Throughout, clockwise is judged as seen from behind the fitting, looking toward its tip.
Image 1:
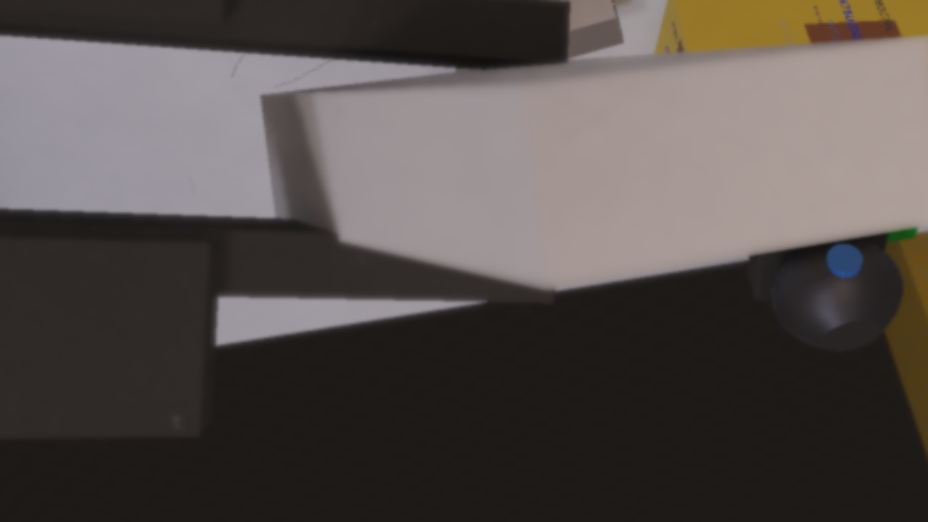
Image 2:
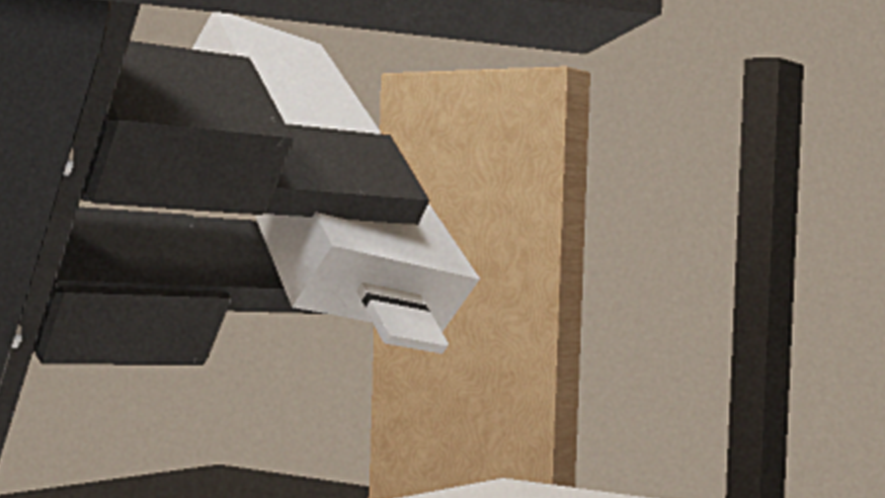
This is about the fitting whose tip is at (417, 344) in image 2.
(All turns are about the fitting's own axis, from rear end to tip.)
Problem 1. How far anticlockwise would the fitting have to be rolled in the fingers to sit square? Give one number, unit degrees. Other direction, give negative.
-10
